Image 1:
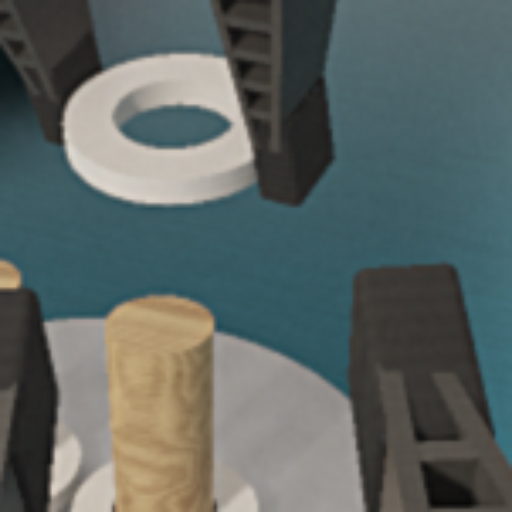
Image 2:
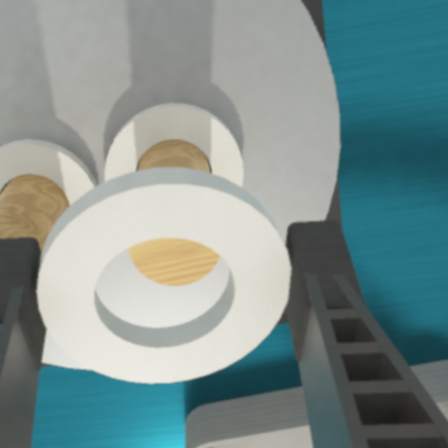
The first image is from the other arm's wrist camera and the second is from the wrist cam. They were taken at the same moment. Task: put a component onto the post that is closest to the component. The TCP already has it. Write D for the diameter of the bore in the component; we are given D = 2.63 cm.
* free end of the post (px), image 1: (159, 324)
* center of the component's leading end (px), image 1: (176, 138)
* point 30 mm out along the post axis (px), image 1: (156, 201)
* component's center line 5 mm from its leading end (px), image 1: (175, 117)
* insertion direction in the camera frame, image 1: [0.03, 0.81, 0.59]
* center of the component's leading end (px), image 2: (161, 277)
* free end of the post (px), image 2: (175, 244)
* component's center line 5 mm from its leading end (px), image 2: (164, 293)
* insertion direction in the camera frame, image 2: [0.05, -0.50, 0.86]
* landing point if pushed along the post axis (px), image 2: (163, 203)
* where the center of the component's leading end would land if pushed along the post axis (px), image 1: (178, 299)

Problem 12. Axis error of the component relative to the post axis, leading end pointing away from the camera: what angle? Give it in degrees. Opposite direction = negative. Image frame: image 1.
11

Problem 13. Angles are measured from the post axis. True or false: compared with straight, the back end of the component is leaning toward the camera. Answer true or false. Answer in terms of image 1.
true

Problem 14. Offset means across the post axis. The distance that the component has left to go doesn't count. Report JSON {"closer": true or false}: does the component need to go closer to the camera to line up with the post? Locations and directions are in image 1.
{"closer": true}

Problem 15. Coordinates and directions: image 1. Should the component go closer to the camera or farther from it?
Closer

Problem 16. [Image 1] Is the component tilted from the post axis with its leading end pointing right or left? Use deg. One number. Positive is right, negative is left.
1

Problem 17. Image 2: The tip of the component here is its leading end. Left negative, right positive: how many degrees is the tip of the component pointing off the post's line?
-6°
